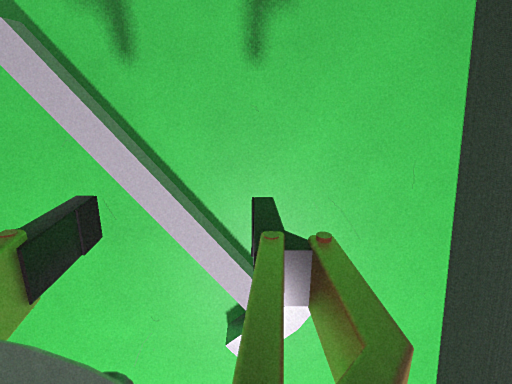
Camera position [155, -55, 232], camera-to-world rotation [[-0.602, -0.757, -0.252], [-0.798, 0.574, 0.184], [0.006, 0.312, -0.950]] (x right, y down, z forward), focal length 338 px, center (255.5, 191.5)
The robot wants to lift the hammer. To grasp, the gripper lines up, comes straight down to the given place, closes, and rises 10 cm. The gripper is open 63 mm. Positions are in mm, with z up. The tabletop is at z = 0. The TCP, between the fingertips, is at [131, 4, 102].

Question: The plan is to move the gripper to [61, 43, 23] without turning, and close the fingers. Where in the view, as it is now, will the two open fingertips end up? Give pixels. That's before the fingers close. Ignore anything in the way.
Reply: [180, 278] and [268, 278]

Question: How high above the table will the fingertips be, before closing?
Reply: 23 mm

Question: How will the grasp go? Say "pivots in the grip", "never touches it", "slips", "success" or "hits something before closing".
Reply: never touches it

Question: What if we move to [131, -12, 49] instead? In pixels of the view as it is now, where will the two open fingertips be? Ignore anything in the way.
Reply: [161, 164] and [275, 165]

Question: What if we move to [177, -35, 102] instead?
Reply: [87, 63] and [261, 65]

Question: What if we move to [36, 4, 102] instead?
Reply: [241, 361] and [370, 362]

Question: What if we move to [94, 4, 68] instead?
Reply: [176, 244] and [294, 245]
